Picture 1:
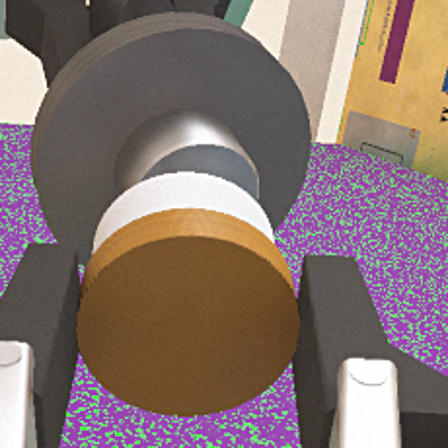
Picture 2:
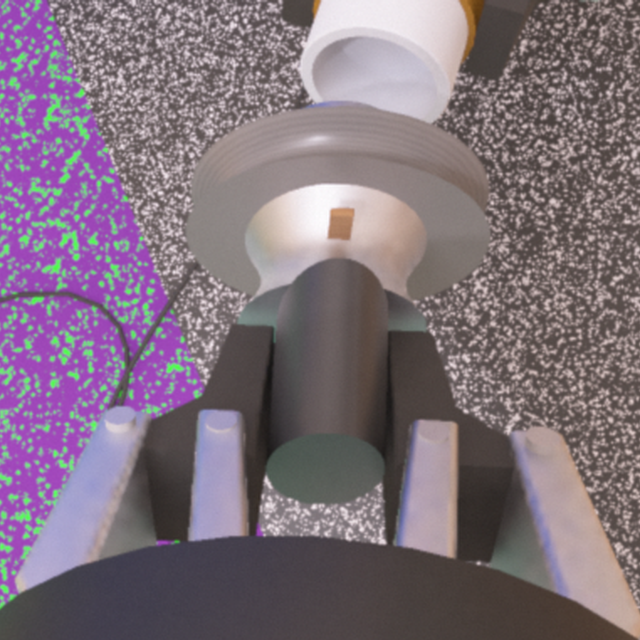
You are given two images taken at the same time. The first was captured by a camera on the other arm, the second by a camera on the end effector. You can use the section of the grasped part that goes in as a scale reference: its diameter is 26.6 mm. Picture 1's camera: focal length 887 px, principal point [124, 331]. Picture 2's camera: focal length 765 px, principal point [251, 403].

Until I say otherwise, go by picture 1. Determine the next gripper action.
Tilt the grasped part's rear end 13° to the right and 3° further from the camera, pivoting on its leading end. Shift the grasped part 2.9 mm to the left and 1.0 mm further from the camera. Then guide it straight in.
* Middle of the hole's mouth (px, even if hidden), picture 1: [183, 253]
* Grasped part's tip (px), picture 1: [195, 204]
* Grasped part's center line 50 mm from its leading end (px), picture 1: [138, 101]
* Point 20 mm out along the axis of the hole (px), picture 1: [180, 200]
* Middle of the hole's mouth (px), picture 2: [373, 85]
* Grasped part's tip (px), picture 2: [339, 142]
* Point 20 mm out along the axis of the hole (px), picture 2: [347, 165]
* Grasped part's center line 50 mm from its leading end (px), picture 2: [328, 373]
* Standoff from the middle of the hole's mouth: 16.1 mm
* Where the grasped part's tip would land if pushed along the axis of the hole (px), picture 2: [360, 78]
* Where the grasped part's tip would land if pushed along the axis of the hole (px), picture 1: [199, 247]

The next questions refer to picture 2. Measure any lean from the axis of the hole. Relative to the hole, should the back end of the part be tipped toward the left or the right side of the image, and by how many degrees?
Toward the left side, 13 degrees
